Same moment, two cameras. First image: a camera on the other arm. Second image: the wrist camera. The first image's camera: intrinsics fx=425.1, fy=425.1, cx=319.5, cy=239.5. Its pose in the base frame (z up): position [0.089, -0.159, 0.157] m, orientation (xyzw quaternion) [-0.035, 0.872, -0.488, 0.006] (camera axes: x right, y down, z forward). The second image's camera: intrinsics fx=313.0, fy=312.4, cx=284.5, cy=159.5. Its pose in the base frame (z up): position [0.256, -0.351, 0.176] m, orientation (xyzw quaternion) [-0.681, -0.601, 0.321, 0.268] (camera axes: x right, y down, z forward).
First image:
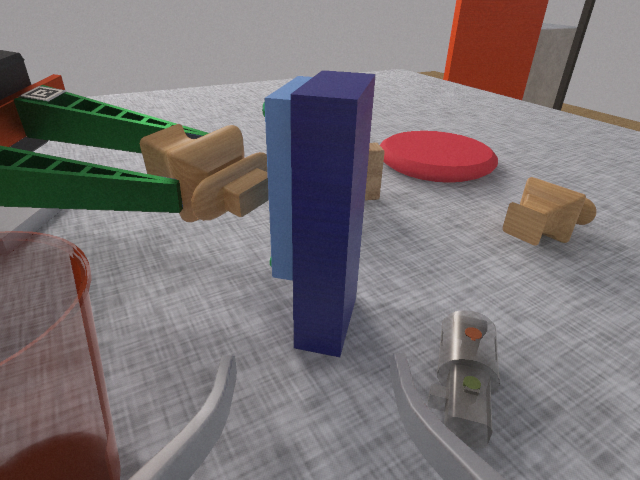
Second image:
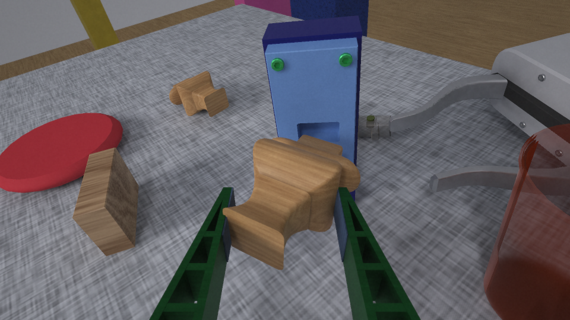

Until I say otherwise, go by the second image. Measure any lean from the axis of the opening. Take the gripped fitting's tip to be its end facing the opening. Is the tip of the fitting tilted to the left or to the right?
The tip is tilted to the right.

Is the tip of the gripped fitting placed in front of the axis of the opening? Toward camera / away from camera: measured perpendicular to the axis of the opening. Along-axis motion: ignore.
no

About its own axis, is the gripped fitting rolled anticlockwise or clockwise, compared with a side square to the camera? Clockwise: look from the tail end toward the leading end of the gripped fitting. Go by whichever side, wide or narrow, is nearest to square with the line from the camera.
anticlockwise

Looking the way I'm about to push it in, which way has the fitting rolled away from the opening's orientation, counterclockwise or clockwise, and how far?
Clockwise, 7°.

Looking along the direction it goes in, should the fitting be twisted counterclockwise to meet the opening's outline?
Yes.

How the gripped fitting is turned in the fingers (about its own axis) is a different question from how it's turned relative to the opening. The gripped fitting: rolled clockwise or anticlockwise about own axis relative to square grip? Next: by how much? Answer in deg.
1 degree clockwise

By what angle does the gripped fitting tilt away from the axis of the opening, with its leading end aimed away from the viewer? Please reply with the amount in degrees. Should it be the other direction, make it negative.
4

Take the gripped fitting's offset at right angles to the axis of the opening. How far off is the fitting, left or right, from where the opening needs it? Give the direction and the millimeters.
1.9 mm right

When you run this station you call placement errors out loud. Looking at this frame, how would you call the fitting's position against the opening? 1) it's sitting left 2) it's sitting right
2
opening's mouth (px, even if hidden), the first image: (283, 193)
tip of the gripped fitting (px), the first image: (257, 196)
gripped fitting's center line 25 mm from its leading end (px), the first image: (219, 177)
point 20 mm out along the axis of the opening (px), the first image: (242, 188)
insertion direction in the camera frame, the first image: [0.97, 0.14, -0.19]
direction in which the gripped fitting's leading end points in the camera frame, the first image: [0.80, 0.40, -0.44]
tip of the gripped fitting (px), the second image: (321, 149)
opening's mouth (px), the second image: (318, 132)
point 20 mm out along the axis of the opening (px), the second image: (317, 156)
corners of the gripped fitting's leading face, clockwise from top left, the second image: (303, 134), (342, 146), (339, 165), (302, 153)
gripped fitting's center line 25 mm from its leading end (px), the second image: (300, 177)
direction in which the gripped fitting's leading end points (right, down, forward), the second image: [0.48, -0.55, 0.69]
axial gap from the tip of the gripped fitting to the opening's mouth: 12.2 mm
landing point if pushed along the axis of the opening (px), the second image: (321, 135)
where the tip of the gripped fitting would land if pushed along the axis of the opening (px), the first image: (282, 199)
